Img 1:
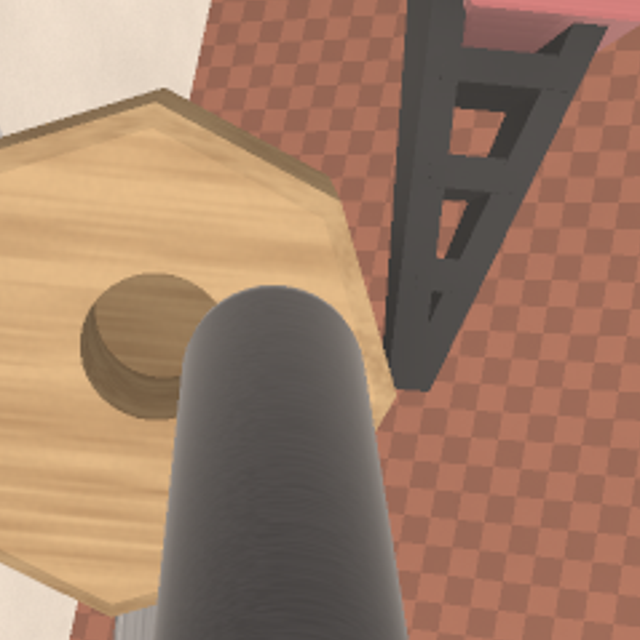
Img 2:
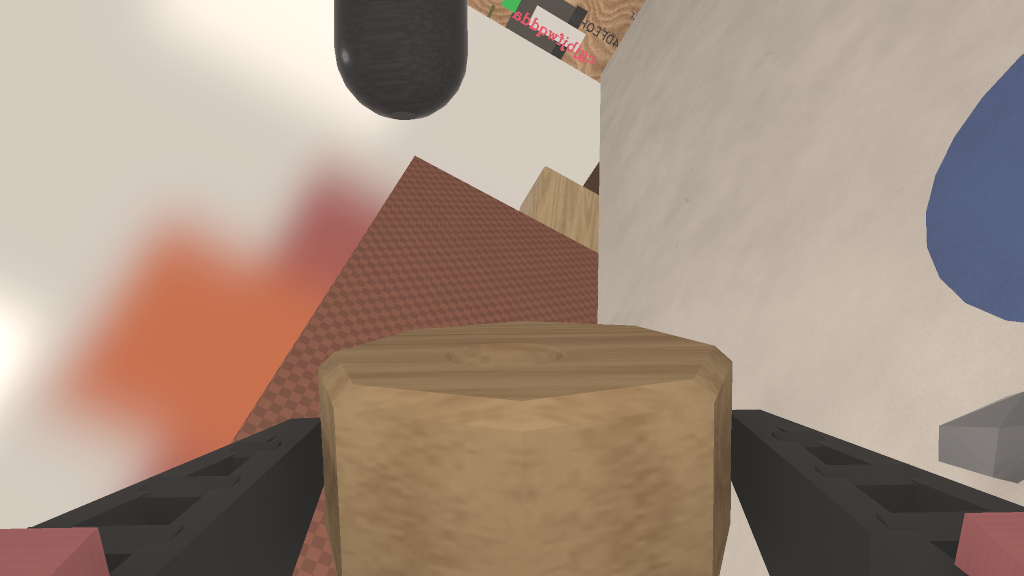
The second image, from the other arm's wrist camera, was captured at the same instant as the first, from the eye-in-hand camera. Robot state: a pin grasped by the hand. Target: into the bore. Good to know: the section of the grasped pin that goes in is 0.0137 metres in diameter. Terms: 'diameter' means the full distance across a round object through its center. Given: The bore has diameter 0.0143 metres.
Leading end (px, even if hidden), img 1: (272, 344)
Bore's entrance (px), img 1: (155, 347)
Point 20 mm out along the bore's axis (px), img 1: (144, 398)
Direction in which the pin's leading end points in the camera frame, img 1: [-0.01, -0.40, 0.92]
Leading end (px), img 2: (403, 116)
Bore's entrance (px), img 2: (505, 353)
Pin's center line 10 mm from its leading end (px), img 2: (401, 21)
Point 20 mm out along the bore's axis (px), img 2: (501, 183)
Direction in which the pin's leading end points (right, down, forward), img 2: [0.02, 1.00, -0.05]
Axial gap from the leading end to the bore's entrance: 27 mm
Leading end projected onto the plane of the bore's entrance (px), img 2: (412, 368)
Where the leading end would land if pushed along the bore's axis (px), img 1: (266, 284)
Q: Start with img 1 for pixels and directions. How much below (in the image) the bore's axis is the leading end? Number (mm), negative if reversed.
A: -6
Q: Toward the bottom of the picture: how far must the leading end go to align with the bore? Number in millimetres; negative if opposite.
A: 6
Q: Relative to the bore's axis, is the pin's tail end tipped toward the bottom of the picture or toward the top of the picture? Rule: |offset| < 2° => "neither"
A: Down
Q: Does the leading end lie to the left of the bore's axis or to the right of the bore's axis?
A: Right
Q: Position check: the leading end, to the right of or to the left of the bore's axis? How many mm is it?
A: Right, 10 mm
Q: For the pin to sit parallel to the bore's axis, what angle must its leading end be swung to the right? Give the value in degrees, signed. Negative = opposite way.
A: -1
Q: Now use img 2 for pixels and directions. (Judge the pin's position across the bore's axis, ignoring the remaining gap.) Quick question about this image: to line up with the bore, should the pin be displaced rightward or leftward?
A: It should be displaced rightward.
